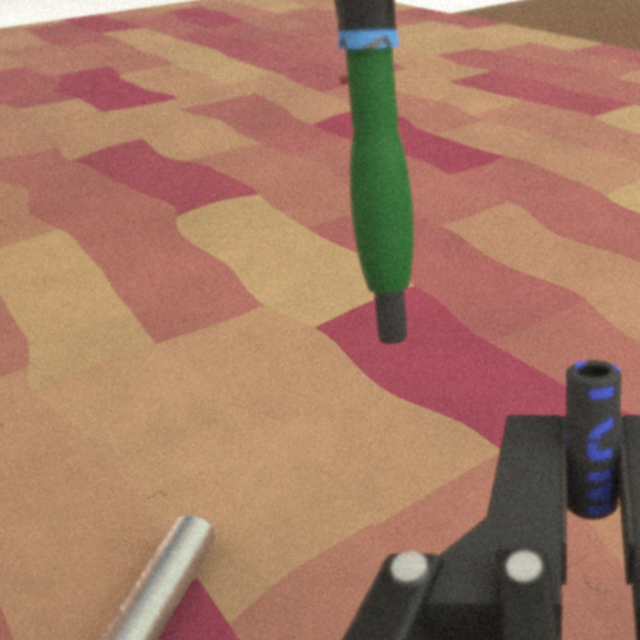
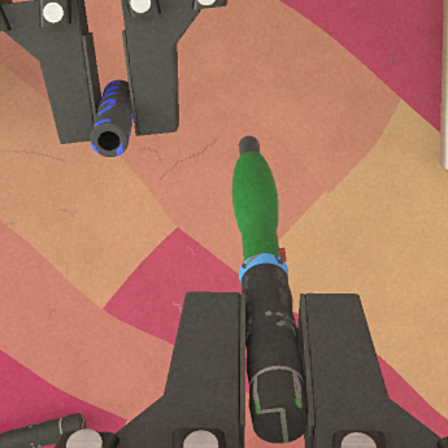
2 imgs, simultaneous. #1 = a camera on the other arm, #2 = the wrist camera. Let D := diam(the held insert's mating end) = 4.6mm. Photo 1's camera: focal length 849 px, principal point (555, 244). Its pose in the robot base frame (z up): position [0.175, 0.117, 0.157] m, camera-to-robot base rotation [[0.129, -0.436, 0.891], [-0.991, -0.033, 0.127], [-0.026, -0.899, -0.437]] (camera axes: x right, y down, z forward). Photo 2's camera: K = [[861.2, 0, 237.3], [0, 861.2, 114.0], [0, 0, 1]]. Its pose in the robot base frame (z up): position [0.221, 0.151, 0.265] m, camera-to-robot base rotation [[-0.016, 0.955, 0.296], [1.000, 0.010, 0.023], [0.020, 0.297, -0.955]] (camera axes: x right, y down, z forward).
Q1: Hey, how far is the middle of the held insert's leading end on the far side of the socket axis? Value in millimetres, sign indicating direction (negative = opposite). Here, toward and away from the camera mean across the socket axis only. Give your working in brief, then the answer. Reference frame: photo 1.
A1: Photo 1: leading end at (393, 339), socket at (593, 370)
Photo 2: leading end at (248, 143), socket at (109, 141)
Let g be the gap along the axis, d the offset away from photo 1's camera, and s the offset to the right in photo 1
s ≈ -30.9 mm
In photo 1 it looks 4.1 mm out along the axis: 0.91 g + 0.41 d + 0.05 s = 4.1
In photo 2 it looks -6.7 mm out along the axis: 0.5 g + 0.77 d + 0.39 s = -6.7
Solving: g = 4.3 mm, d = 4.1 mm
=> 4.1
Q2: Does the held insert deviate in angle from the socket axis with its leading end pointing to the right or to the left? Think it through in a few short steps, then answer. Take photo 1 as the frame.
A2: Leading end at (393, 339)
30 mm back along its center line: (377, 147)
If it were straight, that would be at (382, 148)
The difference has a component of 5.8 px to the left
At about 6.93 px/mm, that's 5.8 / 6.93 = 0.8 mm
Its rear end leans asin(0.8 / 30) = 2° that way, so its leading end points to the right
=> right
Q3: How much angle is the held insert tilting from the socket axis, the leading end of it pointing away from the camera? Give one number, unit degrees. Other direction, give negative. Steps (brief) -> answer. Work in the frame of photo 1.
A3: Leading end at (393, 339)
30 mm back along its center line: (377, 147)
If it were straight, that would be at (382, 148)
The difference has a component of 1.5 px further from the camera
At about 1.41 px/mm, that's 1.5 / 1.41 = 1.1 mm
Its rear end leans asin(1.1 / 30) = 2° that way, so its leading end points nearer to the camera
=> -2
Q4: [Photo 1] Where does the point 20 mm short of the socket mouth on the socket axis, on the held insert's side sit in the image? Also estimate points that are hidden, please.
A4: (595, 246)
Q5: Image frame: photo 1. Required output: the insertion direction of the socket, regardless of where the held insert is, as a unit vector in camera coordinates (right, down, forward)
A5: [0.00, 0.96, 0.28]
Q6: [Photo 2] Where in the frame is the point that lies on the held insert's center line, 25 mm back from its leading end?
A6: (256, 209)
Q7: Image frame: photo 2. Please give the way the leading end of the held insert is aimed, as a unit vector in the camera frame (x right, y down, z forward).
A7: [-0.05, -0.48, 0.88]
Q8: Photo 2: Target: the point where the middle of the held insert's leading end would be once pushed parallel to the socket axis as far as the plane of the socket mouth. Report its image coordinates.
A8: (248, 133)
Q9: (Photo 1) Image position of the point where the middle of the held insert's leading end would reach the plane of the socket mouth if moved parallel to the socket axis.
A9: (394, 365)
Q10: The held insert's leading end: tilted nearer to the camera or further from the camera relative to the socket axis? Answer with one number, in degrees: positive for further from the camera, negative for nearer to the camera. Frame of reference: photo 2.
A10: -1
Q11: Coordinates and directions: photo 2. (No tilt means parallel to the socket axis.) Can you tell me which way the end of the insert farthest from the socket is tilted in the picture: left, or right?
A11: Right
